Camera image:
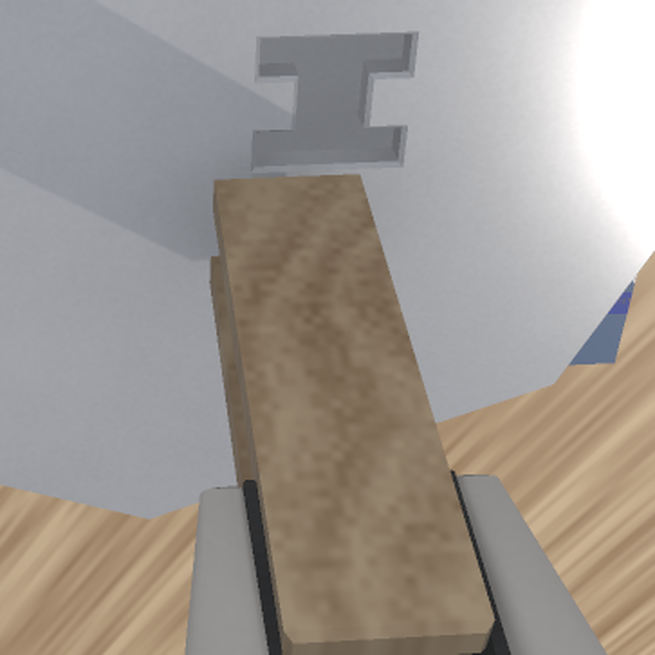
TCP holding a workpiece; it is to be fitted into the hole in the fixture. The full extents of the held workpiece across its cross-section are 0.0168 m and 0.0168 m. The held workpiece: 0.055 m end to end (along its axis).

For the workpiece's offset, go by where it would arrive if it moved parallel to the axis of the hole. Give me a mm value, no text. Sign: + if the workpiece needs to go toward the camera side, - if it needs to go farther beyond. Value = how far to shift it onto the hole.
12.7

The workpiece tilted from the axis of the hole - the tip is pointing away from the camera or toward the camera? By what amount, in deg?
toward, 7 deg

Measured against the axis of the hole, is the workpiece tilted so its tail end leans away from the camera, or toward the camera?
away

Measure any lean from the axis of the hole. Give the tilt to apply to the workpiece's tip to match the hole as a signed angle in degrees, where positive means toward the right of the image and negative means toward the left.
-2°

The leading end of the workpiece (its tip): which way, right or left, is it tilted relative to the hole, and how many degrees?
Right, 2°

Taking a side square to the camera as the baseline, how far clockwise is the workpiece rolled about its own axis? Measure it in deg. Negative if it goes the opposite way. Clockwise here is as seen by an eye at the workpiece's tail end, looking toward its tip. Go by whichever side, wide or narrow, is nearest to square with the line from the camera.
12
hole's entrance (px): (332, 104)
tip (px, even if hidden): (281, 225)
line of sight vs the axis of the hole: 33 deg
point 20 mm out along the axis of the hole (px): (370, 207)
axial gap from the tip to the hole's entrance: 2.7 mm
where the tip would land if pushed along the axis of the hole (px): (278, 212)
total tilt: 7 deg
